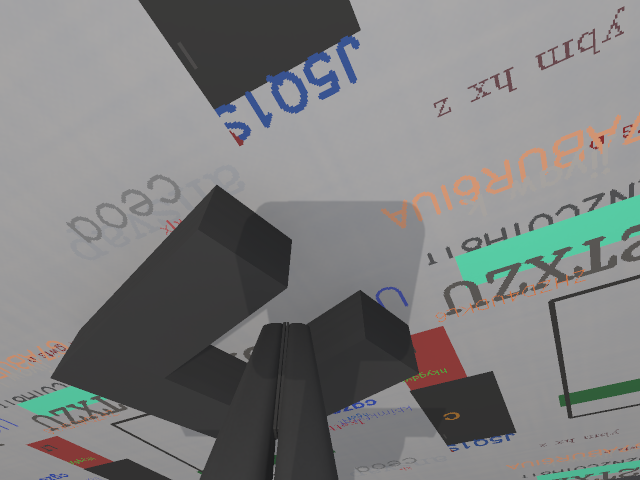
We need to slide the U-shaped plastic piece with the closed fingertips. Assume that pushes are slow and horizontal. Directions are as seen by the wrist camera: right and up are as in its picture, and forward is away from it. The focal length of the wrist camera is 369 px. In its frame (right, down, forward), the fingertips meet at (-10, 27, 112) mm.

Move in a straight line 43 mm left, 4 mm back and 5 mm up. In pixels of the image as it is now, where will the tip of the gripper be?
(137, 314)

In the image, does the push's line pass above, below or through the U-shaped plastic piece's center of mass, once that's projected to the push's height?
Above it

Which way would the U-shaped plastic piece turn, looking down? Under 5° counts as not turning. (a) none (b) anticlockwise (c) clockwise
b
